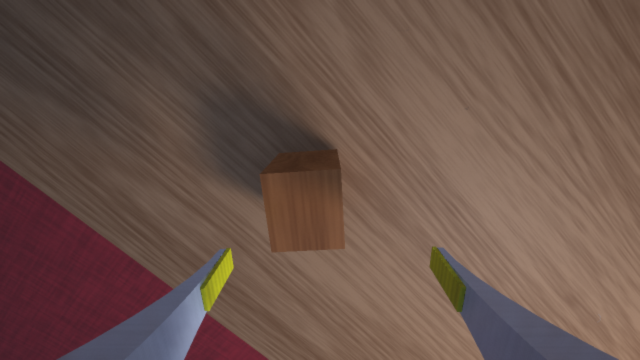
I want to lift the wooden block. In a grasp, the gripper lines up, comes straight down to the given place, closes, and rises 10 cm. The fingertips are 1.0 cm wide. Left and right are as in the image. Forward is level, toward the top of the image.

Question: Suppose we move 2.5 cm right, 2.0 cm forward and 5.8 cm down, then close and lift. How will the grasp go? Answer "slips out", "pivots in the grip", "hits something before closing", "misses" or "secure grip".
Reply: hits something before closing

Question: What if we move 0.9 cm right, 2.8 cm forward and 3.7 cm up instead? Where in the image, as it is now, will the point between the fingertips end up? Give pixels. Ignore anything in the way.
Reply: (367, 250)

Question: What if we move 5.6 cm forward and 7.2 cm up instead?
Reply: (343, 201)

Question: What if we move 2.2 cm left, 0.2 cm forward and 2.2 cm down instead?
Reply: (287, 228)

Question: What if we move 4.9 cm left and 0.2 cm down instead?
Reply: (220, 252)
